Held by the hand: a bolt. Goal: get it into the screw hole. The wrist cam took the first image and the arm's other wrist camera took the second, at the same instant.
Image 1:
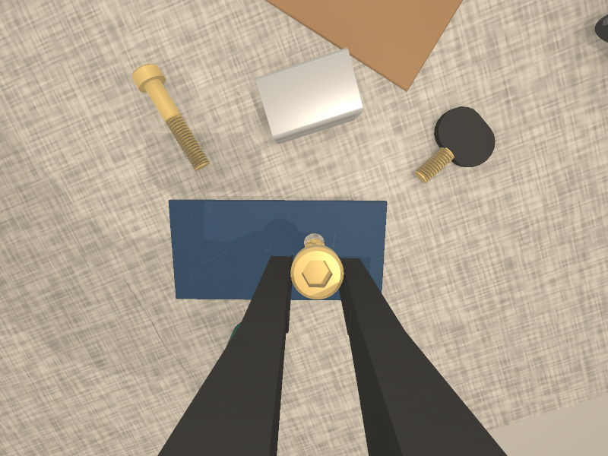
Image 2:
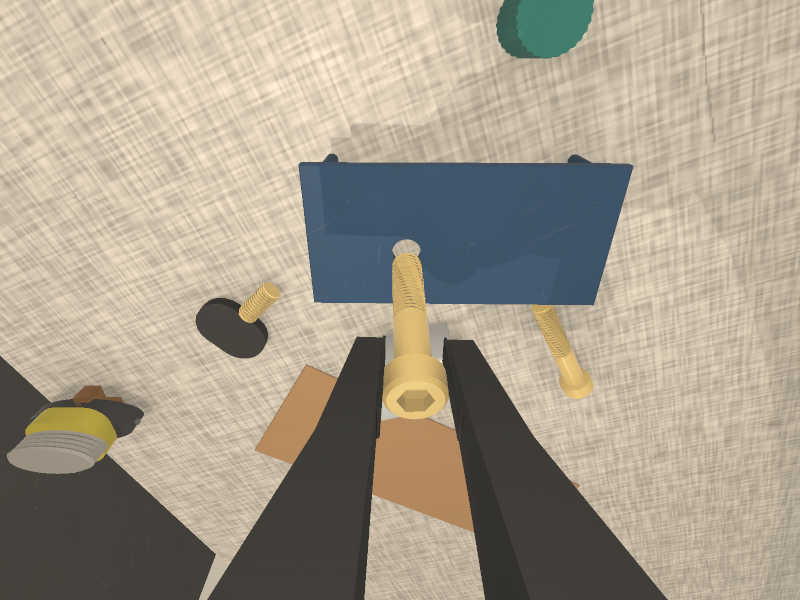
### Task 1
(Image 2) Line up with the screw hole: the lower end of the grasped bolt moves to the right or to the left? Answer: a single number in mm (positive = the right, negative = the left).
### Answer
0.0

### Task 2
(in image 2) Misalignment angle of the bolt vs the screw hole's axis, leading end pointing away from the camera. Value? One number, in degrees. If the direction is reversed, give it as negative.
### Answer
-7

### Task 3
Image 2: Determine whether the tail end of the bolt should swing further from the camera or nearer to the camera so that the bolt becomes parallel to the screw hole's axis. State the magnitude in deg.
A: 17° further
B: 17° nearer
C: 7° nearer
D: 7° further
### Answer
C

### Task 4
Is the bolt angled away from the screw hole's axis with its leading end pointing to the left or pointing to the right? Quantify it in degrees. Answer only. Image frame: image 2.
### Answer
Left, 1°
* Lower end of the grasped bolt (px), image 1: (315, 248)
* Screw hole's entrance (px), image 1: (314, 243)
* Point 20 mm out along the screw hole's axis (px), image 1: (315, 253)
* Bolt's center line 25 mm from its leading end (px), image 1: (315, 256)
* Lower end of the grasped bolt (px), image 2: (406, 264)
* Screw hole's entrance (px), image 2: (406, 252)
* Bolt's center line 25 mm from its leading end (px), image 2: (409, 310)
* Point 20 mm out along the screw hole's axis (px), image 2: (406, 278)
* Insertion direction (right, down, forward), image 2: [0.02, -0.51, 0.86]
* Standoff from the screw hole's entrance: 10.4 mm
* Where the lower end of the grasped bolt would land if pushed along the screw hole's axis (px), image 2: (406, 252)
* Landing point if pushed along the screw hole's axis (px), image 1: (314, 243)
